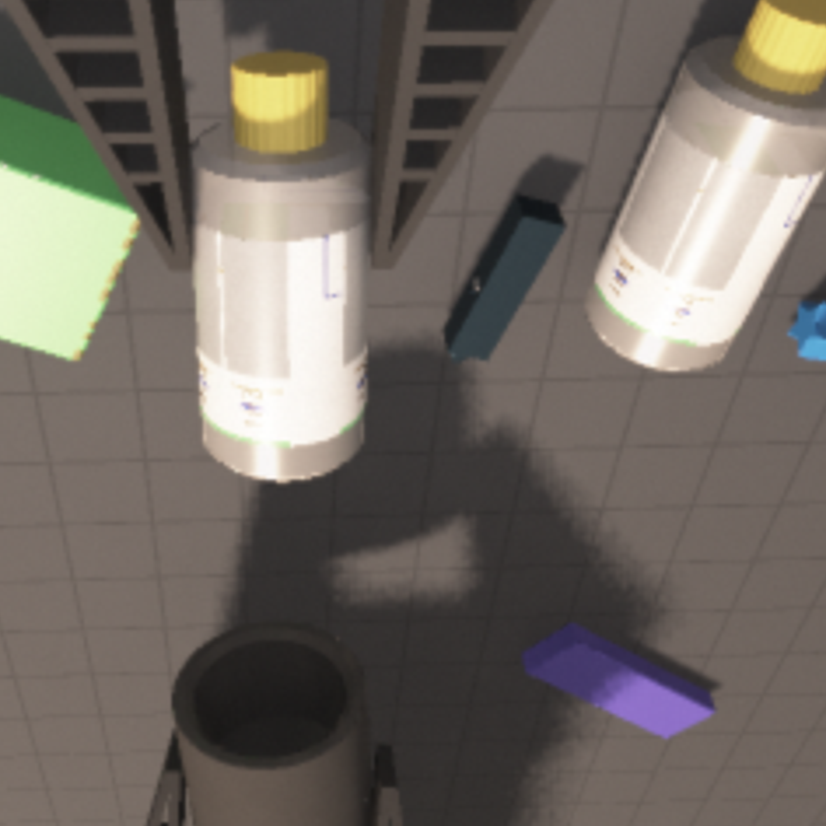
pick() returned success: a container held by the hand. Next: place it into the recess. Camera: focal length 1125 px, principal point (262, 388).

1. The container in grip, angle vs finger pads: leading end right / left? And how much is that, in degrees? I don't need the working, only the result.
0 deg
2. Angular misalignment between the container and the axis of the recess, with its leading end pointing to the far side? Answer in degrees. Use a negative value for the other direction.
-1
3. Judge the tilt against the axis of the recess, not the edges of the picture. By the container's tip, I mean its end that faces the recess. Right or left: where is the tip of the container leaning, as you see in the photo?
left
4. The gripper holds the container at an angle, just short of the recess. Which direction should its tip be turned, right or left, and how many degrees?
Right, 4 degrees
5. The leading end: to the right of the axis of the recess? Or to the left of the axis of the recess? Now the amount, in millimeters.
8 mm right
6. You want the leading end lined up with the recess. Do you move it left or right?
left
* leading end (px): (283, 440)
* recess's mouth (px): (268, 688)
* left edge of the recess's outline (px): (192, 696)
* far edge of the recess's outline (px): (264, 634)
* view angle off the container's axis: 57 deg
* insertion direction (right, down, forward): [0.08, 0.84, 0.53]
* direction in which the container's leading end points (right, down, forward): [0.02, 0.86, 0.51]
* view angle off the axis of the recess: 43 deg
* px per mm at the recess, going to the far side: 3.4
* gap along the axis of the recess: 66 mm
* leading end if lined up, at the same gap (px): (240, 443)
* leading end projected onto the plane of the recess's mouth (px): (305, 685)
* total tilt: 4 deg
